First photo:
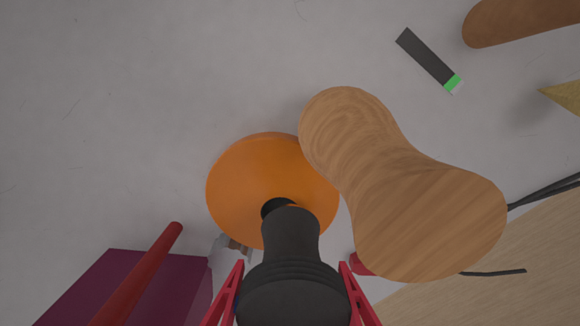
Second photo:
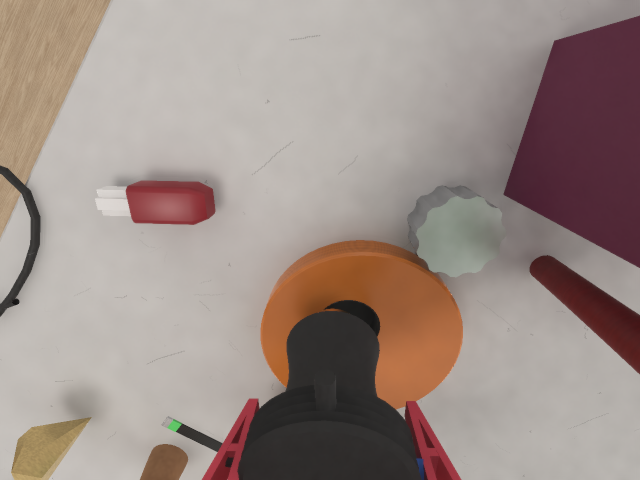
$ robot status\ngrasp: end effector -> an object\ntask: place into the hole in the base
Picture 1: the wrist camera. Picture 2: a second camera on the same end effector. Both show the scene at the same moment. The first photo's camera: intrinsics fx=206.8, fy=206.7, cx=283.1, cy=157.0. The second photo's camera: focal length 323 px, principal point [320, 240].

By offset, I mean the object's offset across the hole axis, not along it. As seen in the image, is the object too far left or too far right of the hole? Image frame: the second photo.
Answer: Too far left

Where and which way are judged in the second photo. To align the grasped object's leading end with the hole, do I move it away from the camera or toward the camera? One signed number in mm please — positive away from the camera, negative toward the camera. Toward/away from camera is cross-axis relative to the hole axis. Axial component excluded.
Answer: +0.7

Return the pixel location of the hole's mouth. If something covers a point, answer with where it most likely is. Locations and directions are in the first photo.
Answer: [280, 213]

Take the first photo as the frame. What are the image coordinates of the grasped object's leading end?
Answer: [290, 218]

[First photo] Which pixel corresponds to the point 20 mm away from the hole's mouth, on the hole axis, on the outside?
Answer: [279, 233]

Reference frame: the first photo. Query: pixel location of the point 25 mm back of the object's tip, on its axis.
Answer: [291, 245]

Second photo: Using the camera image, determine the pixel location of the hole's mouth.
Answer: [348, 326]

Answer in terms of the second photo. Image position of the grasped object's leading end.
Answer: [333, 332]

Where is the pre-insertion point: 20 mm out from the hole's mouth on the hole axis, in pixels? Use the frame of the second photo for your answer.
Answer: [349, 357]

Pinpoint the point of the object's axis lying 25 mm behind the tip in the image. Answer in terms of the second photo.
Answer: [331, 373]

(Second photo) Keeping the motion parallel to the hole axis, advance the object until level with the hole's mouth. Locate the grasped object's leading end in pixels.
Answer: [333, 325]

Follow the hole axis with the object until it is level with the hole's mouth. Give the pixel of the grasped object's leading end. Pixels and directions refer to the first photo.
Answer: [290, 214]
